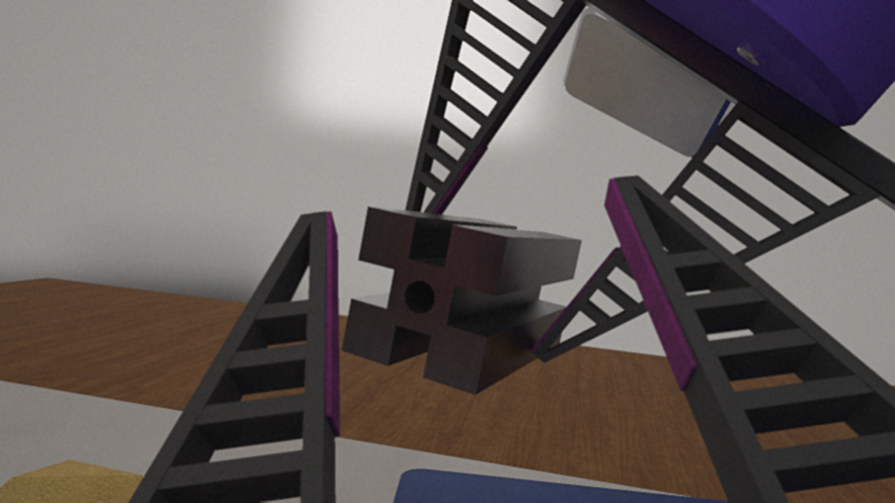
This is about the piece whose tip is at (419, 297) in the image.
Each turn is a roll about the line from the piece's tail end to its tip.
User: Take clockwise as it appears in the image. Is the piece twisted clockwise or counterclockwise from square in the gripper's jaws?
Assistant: Counterclockwise
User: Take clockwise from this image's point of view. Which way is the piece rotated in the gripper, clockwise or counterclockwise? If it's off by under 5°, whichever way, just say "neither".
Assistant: Counterclockwise
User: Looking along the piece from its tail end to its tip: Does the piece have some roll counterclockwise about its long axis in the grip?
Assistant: No
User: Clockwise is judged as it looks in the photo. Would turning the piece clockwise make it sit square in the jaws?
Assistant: Yes
